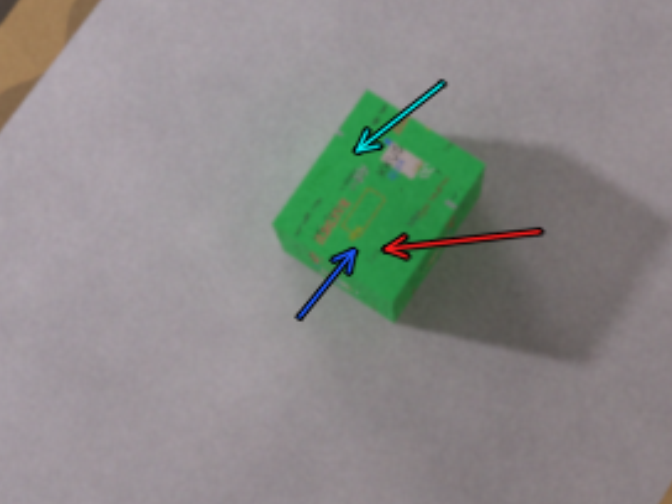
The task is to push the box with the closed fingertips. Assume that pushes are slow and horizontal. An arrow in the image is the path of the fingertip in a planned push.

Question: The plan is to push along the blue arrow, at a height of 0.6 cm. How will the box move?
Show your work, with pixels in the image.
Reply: The push goes from (299, 316) to (353, 250).
In the image, it goes mostly up.
The center of mass is at (381, 209). Projected to the push's height, it's at (382, 220).
The push's line passes through the center of mass.
Pushing up, through the center of mass, slides it with almost no turn.
Answer: It slides along with almost no turn.
